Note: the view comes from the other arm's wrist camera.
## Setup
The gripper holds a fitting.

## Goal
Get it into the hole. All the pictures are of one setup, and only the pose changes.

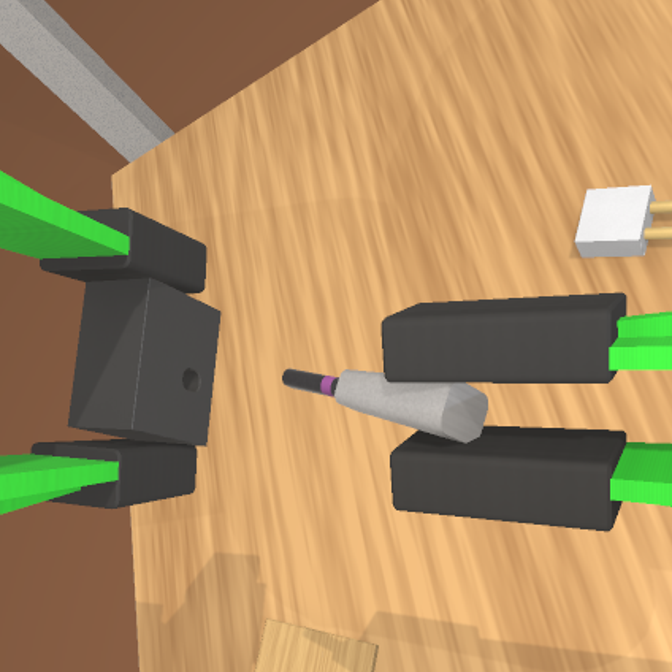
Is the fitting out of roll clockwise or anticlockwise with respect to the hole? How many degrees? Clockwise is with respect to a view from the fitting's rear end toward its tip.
3.6 deg clockwise

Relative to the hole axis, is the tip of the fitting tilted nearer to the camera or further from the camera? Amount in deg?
13.6 deg further

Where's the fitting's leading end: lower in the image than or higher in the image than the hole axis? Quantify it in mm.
0.5 mm higher

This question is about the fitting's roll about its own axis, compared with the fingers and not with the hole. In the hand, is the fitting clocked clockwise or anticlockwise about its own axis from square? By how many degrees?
27.4 deg clockwise

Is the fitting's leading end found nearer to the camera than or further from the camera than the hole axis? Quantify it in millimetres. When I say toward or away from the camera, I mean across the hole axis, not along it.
6.2 mm further

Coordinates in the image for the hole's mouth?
(191, 380)

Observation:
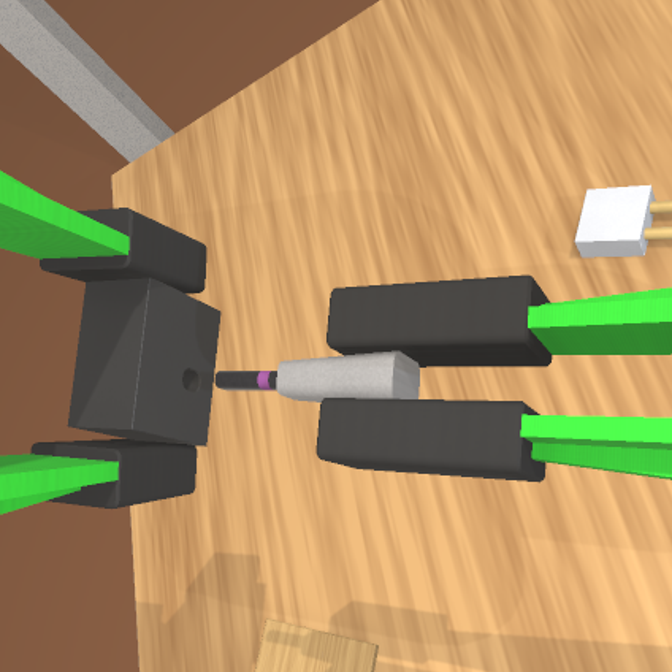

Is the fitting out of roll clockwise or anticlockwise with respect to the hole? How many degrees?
0.0 deg

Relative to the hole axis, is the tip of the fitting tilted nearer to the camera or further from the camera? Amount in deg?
0.0 deg

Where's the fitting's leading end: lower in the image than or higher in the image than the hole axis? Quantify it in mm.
0.0 mm

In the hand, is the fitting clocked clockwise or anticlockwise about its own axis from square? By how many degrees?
0.0 deg

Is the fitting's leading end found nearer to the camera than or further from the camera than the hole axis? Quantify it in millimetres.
0.0 mm

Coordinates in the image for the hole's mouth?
(191, 380)

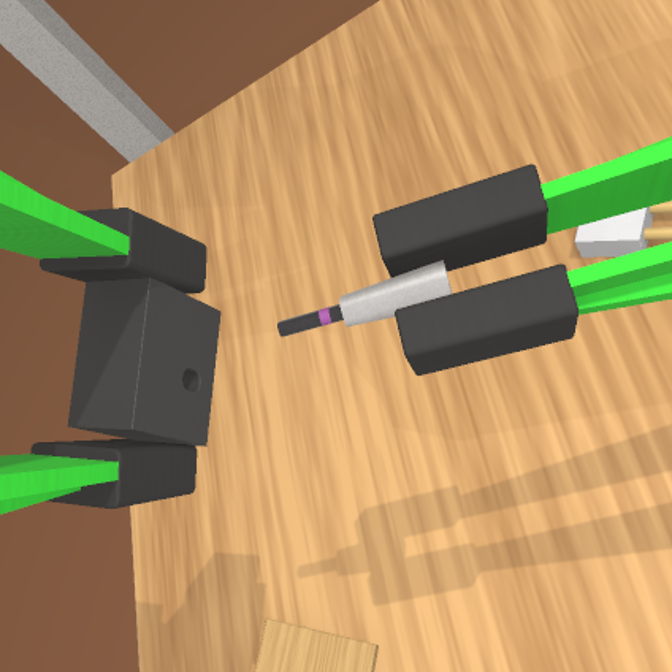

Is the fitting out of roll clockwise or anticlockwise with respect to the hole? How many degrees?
26.0 deg anticlockwise

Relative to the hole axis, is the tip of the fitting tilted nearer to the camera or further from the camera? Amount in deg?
14.8 deg nearer

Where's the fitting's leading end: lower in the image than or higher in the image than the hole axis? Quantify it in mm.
10.6 mm higher

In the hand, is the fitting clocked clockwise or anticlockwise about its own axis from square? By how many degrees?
26.0 deg anticlockwise

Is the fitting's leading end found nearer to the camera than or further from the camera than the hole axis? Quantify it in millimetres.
28.1 mm further

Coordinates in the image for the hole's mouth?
(191, 380)

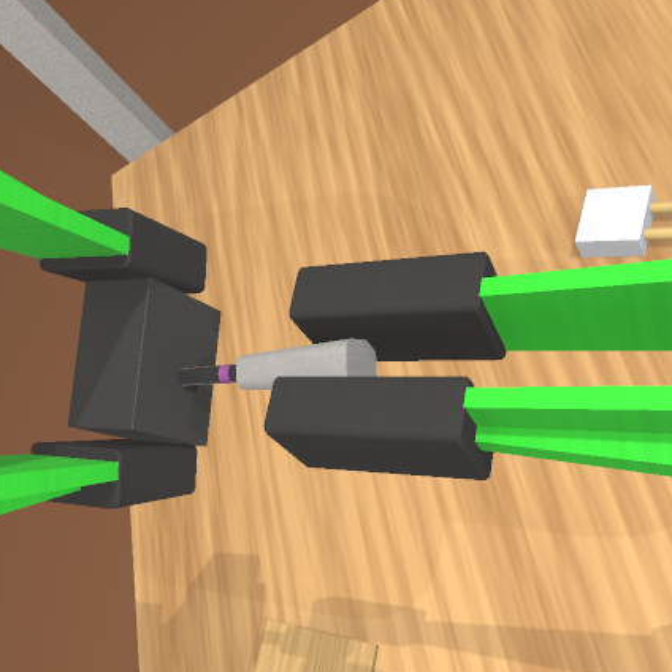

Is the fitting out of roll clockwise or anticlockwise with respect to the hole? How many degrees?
11.0 deg anticlockwise

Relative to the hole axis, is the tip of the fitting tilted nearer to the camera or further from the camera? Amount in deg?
0.4 deg nearer

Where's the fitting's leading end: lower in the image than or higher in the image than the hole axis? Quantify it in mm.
0.7 mm higher

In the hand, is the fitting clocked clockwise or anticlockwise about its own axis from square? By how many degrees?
24.5 deg anticlockwise

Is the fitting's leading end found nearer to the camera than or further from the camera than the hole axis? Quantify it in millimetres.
3.0 mm nearer

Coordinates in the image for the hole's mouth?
(191, 380)

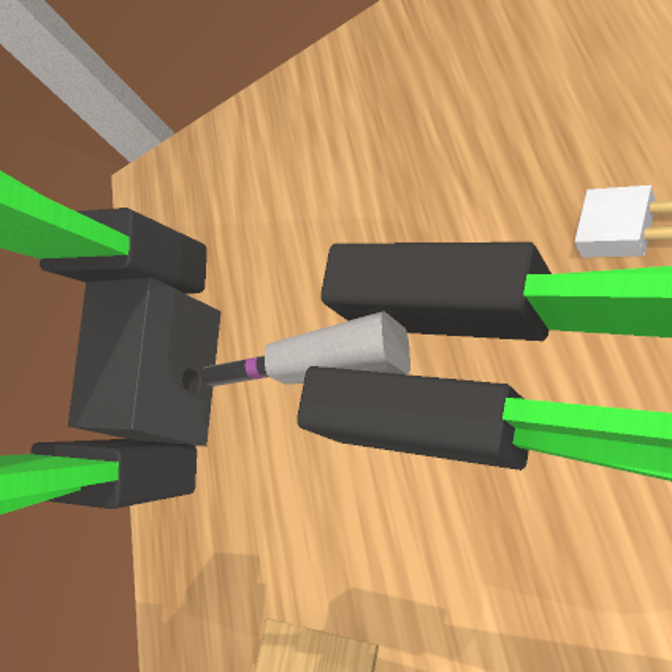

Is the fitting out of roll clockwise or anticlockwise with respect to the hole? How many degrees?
1.5 deg clockwise

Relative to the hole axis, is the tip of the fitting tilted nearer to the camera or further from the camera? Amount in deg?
2.0 deg nearer

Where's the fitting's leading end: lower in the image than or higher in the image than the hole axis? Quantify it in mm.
0.7 mm higher

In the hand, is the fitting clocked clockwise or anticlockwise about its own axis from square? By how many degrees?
0.0 deg

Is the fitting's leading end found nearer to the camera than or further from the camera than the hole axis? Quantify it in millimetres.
4.3 mm nearer

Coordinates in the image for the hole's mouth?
(191, 380)

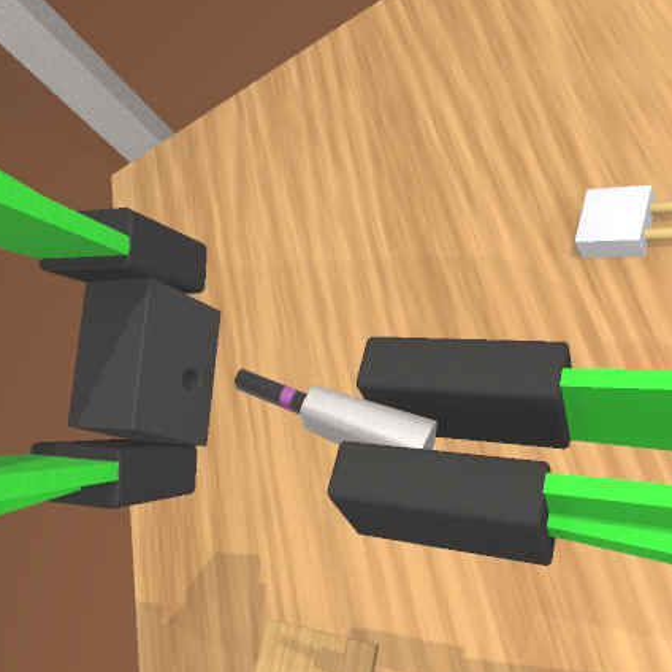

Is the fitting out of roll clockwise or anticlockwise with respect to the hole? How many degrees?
18.8 deg clockwise

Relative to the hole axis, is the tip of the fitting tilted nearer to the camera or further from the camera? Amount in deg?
8.8 deg nearer

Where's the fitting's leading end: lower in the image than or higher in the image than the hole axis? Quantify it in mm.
0.3 mm higher

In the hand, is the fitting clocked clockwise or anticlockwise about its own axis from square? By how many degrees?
1.6 deg anticlockwise

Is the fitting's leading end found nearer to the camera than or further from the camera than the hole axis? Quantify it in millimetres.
1.1 mm nearer

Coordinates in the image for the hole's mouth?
(191, 380)
